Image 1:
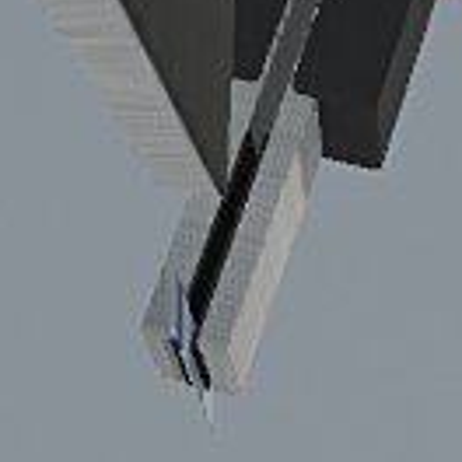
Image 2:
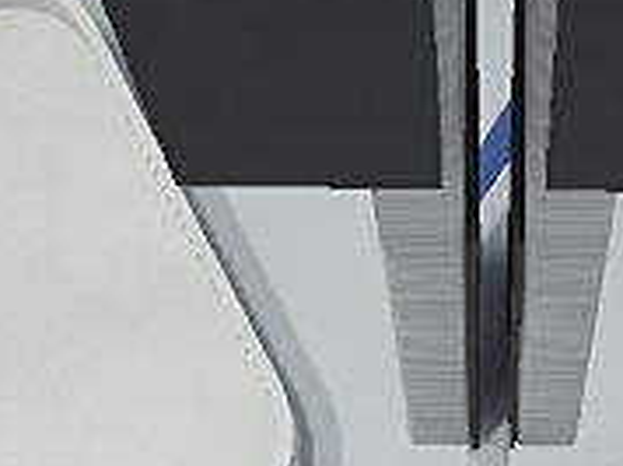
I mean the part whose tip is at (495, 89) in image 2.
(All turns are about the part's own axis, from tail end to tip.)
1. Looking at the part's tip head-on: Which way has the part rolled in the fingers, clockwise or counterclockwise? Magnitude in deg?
counterclockwise, 18 deg

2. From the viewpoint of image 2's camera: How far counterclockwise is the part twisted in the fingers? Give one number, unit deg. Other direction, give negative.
-18

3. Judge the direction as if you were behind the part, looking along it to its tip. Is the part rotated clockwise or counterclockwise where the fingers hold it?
clockwise
